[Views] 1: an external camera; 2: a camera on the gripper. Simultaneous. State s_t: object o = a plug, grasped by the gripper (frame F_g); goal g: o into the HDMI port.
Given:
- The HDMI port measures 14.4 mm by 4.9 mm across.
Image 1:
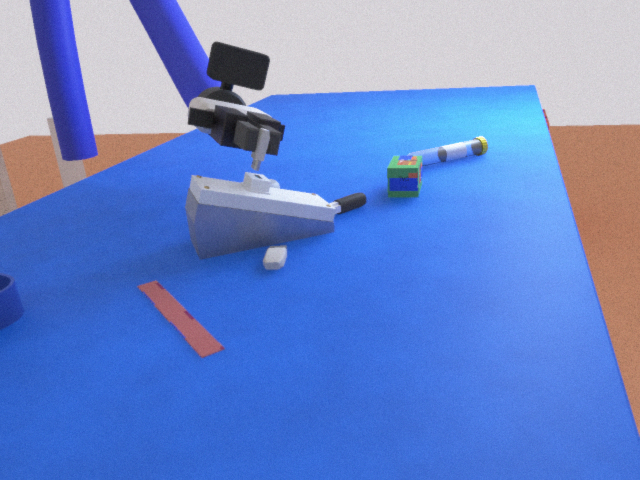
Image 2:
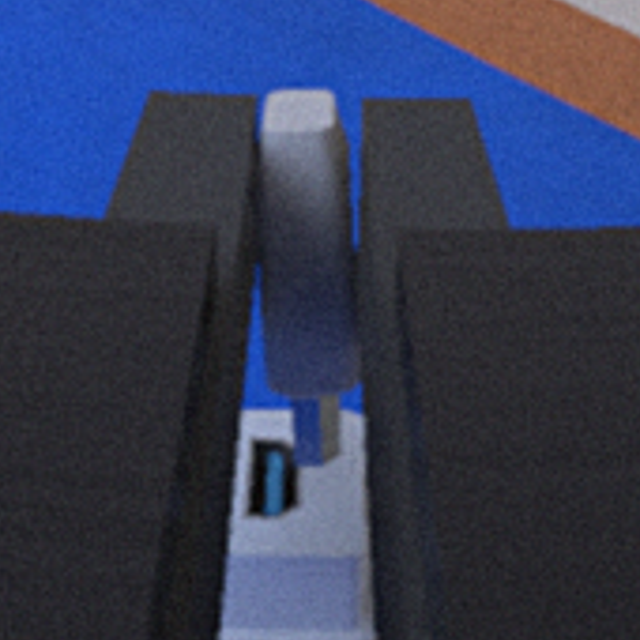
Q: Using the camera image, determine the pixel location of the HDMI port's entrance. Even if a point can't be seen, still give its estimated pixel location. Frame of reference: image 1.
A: x=257, y=176
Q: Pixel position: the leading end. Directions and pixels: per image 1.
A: x=254, y=169
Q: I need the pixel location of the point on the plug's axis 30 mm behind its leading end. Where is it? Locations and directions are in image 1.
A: x=263, y=135
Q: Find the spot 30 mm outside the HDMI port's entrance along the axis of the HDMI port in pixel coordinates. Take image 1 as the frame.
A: x=264, y=143
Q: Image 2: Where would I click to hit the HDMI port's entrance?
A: x=274, y=477
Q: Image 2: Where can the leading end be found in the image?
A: x=318, y=430
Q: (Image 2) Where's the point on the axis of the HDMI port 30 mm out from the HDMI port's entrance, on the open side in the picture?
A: x=273, y=223
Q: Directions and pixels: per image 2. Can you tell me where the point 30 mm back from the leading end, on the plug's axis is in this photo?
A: x=302, y=166
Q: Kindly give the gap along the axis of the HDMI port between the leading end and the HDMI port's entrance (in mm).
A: 6.2 mm
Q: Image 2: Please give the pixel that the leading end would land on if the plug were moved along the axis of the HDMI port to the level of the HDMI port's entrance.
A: x=318, y=479
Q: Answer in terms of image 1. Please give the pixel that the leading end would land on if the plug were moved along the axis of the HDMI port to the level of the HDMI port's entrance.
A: x=253, y=175
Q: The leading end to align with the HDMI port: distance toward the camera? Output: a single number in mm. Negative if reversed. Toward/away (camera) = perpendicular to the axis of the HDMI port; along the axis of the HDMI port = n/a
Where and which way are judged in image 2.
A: -0.3
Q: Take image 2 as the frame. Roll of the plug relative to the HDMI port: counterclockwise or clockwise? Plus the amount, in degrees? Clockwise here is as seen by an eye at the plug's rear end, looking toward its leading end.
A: 0°
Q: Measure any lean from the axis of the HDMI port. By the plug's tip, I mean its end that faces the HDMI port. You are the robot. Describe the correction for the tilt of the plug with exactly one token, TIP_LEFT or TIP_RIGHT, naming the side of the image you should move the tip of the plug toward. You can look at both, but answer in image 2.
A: TIP_LEFT
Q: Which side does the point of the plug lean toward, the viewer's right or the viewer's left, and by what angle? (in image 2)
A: The viewer's right, 3°
